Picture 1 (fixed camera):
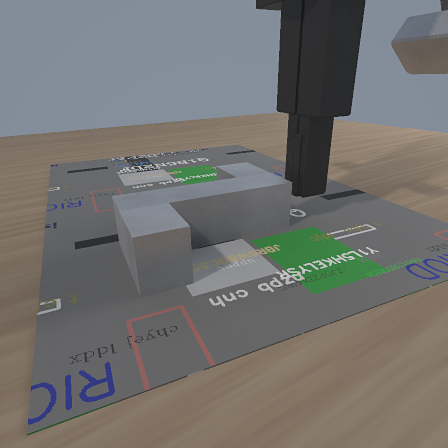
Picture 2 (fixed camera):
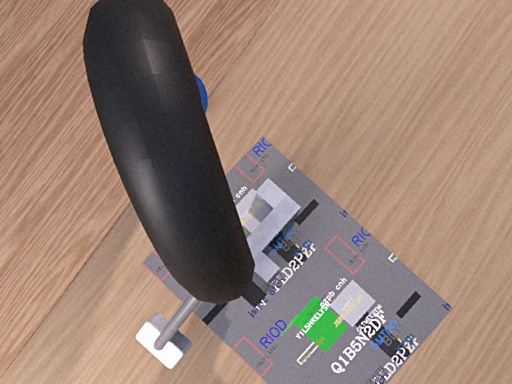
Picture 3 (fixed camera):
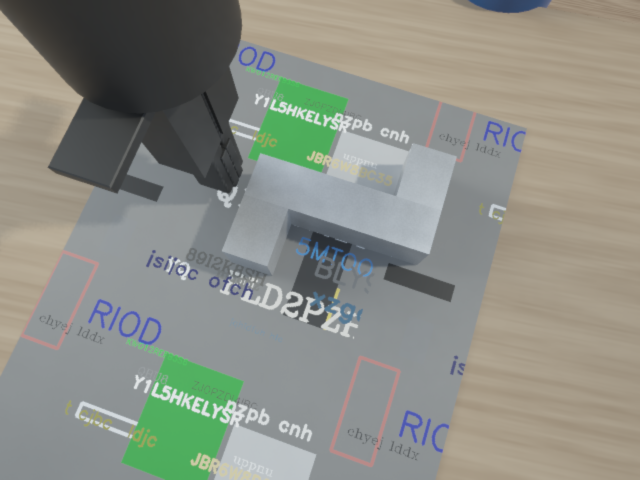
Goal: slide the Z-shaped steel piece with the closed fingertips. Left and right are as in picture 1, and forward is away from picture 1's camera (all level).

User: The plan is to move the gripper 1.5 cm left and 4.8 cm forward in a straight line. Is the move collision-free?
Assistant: Yes.
